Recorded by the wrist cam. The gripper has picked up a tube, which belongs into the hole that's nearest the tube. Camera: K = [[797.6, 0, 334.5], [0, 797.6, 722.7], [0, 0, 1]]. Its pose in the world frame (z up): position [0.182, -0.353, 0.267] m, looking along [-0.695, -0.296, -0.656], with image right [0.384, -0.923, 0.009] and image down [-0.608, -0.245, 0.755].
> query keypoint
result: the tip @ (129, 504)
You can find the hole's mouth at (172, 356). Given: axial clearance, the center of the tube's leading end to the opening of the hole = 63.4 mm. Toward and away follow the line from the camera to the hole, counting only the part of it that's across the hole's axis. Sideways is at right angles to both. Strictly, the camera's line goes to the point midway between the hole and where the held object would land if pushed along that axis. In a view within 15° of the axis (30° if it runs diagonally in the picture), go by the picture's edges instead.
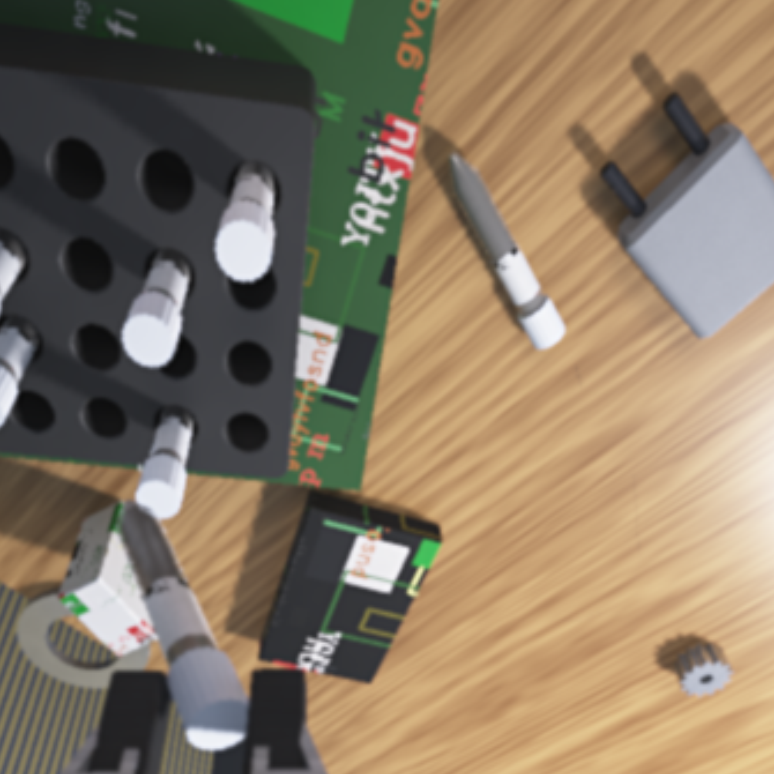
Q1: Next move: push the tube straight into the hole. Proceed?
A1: No. Swing the tube's tail end 20° left and 9° to the far side, pivoting on its tip. Then push it straight in.
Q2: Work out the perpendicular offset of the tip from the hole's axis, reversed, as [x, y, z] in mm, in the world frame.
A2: [-0.8, -0.6, 0.0]
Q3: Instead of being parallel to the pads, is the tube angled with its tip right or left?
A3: Left
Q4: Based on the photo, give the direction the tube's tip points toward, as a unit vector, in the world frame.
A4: [-0.15, 0.34, -0.93]
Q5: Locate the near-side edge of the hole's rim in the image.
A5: (178, 335)
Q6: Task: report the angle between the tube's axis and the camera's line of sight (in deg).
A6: 33
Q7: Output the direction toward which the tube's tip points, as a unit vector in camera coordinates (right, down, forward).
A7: [-0.38, -0.70, 0.61]
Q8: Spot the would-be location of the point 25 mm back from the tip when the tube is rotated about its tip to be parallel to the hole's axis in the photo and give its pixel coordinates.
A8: (105, 590)
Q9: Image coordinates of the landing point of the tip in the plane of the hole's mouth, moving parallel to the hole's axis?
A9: (171, 352)
